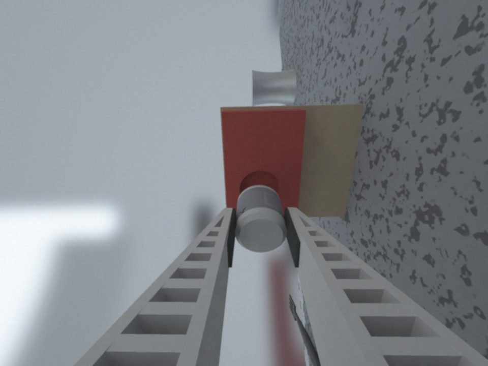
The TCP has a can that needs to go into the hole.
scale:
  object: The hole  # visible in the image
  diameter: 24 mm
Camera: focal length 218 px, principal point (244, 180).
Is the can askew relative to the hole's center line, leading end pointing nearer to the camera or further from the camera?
nearer
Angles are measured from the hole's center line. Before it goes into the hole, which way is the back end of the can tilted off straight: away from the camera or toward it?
The back end is tilted 5° away from the camera.
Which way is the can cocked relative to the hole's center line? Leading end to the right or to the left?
right
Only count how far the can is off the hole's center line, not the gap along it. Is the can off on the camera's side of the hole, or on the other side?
the other side
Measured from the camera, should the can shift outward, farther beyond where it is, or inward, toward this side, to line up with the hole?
Inward
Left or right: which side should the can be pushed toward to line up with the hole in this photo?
right
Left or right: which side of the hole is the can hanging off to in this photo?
left
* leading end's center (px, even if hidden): (258, 201)
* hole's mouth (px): (259, 189)
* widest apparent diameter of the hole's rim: 41 px
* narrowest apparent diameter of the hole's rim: 37 px
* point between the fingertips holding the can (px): (259, 217)
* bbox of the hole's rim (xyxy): [239, 170, 280, 207]
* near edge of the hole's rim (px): (257, 170)
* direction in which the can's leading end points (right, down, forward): [0.02, -0.46, 0.89]
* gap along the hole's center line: 11 mm
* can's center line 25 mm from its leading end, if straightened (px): (262, 228)
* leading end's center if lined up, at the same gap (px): (261, 198)
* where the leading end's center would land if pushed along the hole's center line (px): (257, 193)
